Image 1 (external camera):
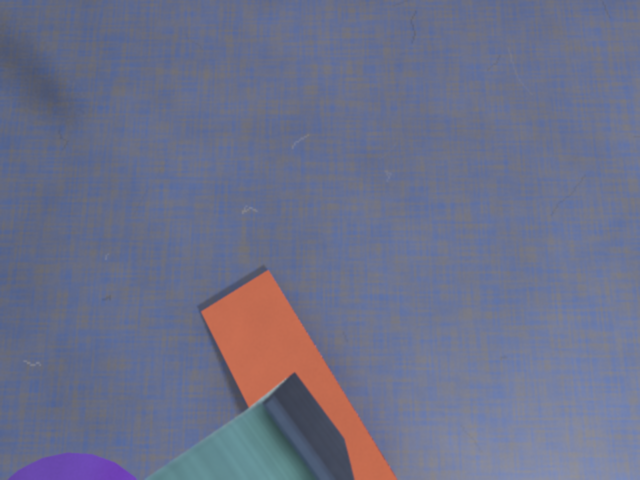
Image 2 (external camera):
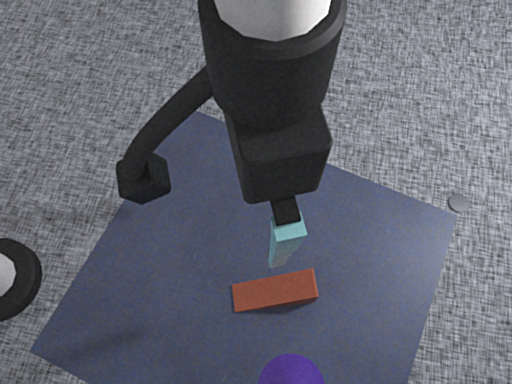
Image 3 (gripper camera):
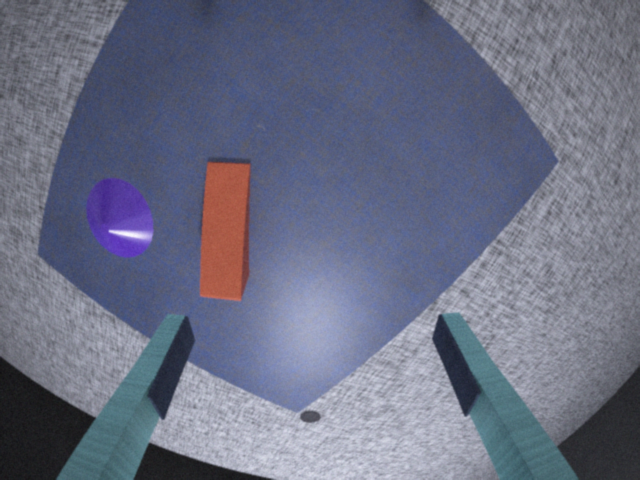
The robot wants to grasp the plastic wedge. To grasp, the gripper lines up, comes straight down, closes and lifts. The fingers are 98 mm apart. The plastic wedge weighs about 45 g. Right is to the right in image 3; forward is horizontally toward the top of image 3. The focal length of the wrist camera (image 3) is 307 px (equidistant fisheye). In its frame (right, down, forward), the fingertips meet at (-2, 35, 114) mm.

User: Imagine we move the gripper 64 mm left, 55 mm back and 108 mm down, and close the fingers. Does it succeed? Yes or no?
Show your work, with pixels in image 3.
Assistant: Open fingertips: (177, 289) and (294, 291)
Their height above the table: 7 mm
Way in: clear.
Between the pads: nothing. They close 4 mm to the side of it.
Answer: No

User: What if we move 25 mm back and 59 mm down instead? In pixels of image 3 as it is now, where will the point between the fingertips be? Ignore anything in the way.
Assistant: (313, 296)

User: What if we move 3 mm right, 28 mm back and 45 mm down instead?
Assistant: (318, 314)

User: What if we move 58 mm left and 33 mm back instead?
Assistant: (191, 378)

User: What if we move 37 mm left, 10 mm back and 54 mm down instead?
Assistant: (245, 280)

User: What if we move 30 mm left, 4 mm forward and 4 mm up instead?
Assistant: (232, 331)

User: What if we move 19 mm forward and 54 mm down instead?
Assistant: (312, 229)

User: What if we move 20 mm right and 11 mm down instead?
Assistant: (360, 313)

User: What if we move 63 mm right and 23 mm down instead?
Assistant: (445, 292)
